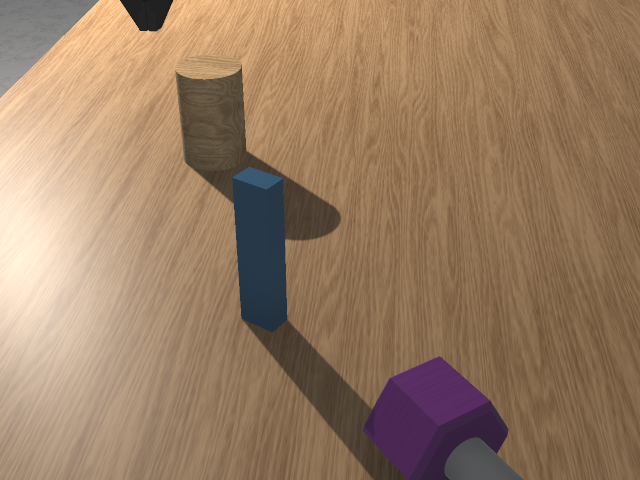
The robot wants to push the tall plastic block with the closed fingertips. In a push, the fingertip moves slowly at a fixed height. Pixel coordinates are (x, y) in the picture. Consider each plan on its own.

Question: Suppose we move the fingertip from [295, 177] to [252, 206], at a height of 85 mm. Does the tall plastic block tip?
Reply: Yes.

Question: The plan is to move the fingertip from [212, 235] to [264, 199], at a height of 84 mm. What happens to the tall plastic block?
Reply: It starts to tip over.
